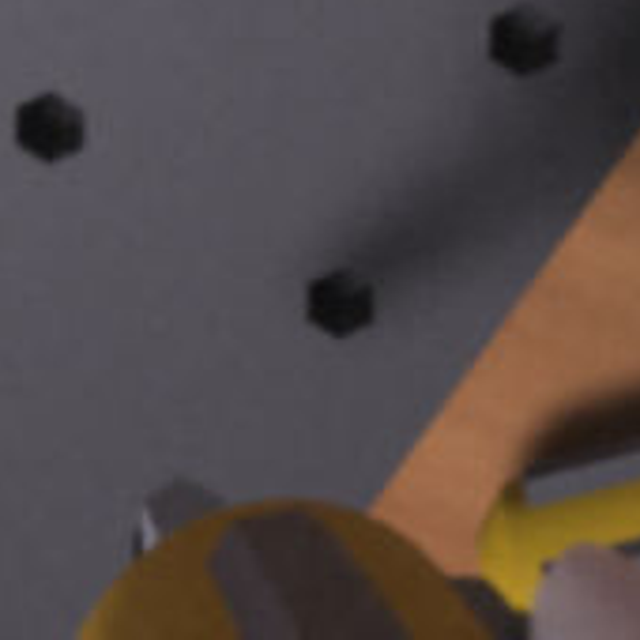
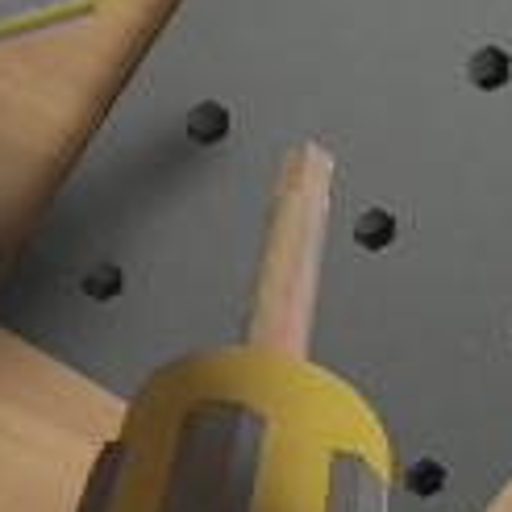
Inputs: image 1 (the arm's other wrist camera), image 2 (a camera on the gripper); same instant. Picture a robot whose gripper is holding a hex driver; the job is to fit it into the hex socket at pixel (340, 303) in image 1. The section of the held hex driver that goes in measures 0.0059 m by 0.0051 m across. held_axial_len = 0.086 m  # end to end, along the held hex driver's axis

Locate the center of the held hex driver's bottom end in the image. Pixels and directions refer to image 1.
(181, 520)

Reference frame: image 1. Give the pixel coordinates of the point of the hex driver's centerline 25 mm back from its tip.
(230, 628)

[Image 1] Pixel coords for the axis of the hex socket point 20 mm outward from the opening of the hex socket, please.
(334, 437)

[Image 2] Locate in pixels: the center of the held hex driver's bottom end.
(308, 163)

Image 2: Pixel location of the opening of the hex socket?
(207, 123)

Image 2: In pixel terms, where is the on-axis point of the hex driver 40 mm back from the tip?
(257, 429)

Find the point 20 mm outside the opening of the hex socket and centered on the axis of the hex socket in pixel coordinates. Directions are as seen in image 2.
(213, 158)

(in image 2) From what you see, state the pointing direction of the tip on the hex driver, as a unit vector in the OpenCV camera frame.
[0.21, -0.50, 0.84]

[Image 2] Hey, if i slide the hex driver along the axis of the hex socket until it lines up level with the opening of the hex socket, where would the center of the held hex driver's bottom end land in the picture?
(283, 112)

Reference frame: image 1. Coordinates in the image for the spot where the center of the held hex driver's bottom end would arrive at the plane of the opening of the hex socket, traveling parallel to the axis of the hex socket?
(215, 318)

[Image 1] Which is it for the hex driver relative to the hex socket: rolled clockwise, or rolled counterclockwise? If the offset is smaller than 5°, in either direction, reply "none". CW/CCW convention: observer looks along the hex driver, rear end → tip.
none

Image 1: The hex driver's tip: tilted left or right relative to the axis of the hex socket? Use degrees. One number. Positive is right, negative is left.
-9

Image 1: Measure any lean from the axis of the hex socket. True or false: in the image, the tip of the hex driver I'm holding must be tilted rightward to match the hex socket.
True

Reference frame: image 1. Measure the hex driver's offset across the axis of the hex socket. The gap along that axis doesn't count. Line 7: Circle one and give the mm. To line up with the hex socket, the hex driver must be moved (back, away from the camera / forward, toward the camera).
Forward, toward the camera, 2.4 mm

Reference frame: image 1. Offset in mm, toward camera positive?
-2.4 mm

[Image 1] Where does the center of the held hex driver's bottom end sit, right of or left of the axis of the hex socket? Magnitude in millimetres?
Left, 9.6 mm

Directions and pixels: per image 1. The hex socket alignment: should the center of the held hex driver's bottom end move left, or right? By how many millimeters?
Right, 9.6 mm

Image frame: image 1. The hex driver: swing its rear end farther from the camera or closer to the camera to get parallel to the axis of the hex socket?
Farther

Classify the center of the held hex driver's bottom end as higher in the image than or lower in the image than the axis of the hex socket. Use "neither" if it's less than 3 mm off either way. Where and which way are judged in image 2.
neither
